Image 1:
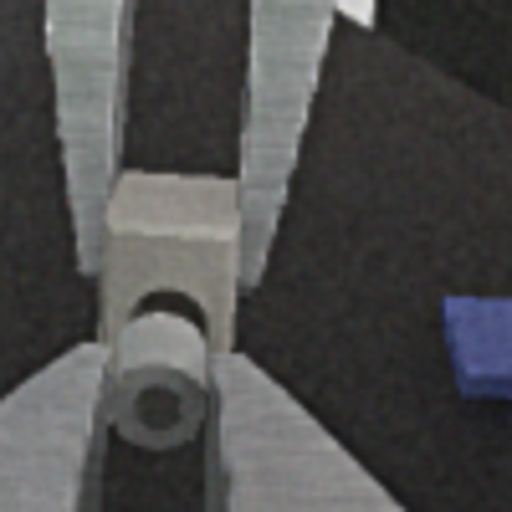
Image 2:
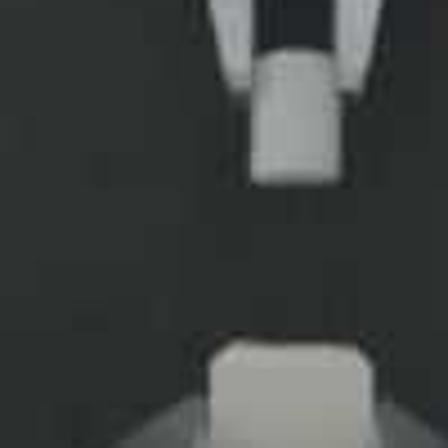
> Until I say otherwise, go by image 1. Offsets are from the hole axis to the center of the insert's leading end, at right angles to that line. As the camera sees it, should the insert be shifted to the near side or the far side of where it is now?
the far side
